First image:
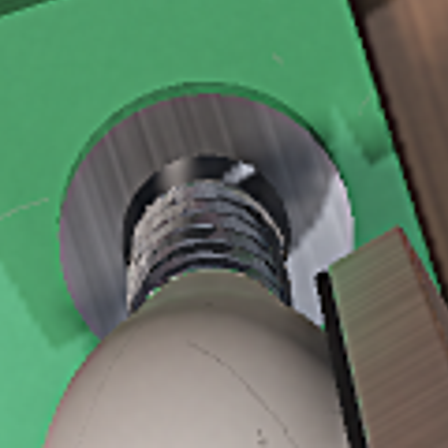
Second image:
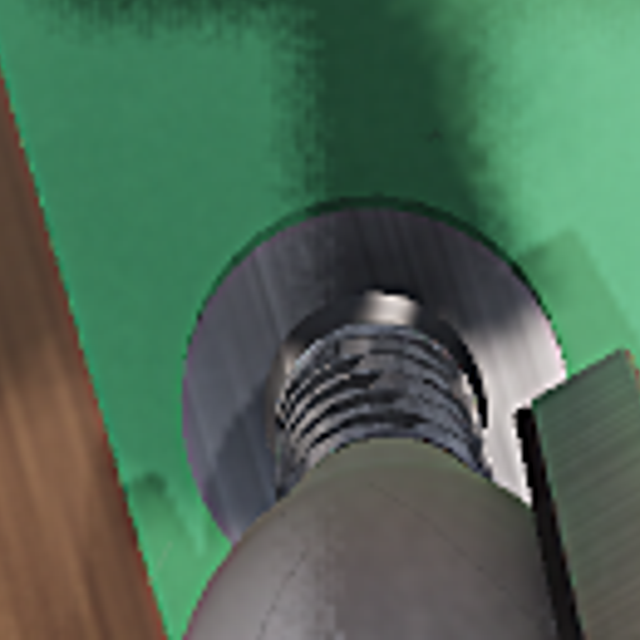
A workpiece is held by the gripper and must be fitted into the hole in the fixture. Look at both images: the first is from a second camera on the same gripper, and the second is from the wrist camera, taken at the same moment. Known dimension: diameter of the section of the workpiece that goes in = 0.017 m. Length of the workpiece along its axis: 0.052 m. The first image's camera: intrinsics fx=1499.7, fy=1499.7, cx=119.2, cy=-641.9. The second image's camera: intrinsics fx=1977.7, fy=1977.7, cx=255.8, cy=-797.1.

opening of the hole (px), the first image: (206, 238)
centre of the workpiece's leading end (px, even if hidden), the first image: (206, 254)
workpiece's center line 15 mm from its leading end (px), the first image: (212, 345)
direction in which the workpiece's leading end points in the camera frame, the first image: [0.02, 0.01, 1.00]
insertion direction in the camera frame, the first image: [-0.02, -0.04, 1.00]
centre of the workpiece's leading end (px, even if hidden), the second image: (376, 421)
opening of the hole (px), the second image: (374, 410)
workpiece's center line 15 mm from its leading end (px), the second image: (388, 539)
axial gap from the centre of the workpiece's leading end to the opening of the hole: 2 mm
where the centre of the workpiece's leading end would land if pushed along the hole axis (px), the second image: (376, 406)
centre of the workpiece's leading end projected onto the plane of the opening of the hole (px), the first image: (205, 241)

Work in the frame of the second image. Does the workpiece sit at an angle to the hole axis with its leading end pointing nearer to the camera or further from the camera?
nearer

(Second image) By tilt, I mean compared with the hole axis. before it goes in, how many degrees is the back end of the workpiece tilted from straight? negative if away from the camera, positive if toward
-3°

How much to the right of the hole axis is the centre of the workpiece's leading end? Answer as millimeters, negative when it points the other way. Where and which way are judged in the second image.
0

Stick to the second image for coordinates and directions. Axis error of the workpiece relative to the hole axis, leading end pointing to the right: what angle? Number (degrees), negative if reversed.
-2

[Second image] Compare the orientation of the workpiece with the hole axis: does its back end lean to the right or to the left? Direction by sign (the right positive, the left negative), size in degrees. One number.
2

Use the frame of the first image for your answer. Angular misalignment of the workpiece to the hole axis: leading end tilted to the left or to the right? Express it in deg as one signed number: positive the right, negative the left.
2

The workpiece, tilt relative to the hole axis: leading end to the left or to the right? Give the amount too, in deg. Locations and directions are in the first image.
2° right
